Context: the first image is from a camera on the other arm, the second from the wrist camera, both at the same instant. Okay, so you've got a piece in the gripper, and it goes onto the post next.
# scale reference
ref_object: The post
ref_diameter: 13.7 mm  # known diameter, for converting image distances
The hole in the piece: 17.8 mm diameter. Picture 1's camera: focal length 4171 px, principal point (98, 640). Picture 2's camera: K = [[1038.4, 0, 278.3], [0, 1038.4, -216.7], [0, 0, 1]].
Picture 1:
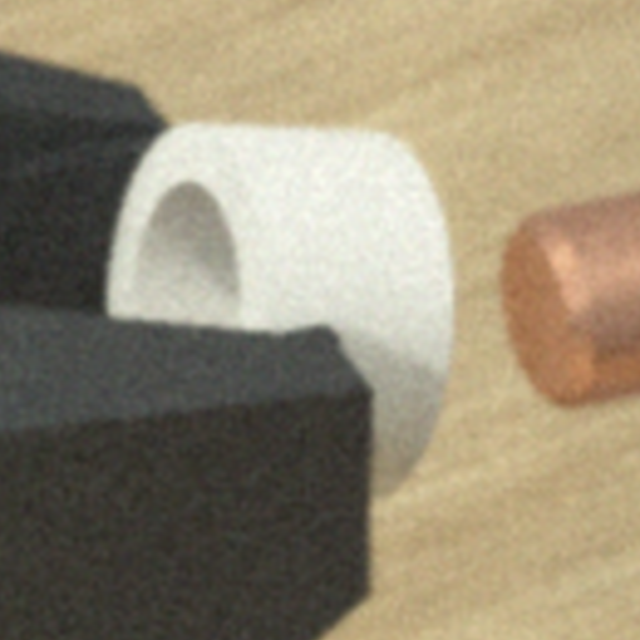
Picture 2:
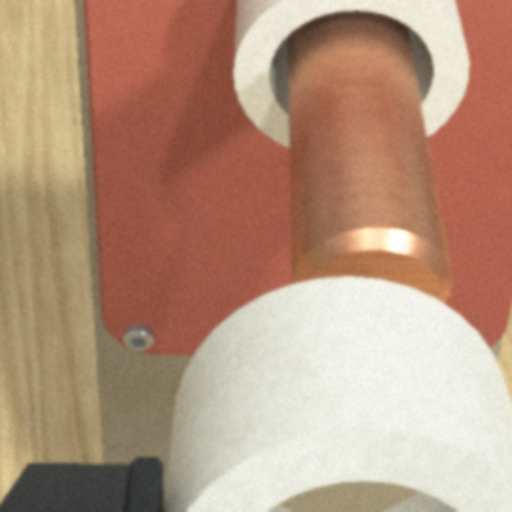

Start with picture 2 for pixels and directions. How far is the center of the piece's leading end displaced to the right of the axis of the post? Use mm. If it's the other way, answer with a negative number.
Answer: -3.3
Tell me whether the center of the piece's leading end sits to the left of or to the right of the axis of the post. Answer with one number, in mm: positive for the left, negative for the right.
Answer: 3.3
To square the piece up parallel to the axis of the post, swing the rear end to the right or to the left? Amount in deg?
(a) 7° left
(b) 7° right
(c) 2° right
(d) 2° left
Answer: d
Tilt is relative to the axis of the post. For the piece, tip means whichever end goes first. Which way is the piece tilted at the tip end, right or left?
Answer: Left
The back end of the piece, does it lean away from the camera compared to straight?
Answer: No
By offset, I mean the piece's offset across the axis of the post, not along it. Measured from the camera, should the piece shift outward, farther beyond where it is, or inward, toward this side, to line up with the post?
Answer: Outward
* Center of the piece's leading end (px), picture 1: (368, 319)
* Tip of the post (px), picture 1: (535, 315)
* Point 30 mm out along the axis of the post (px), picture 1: (117, 407)
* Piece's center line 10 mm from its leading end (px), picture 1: (234, 316)
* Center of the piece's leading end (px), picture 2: (341, 421)
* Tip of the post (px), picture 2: (373, 295)
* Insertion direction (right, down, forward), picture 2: [-0.01, -0.46, 0.89]
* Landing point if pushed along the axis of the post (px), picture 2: (333, 292)
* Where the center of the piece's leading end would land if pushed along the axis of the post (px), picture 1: (514, 287)
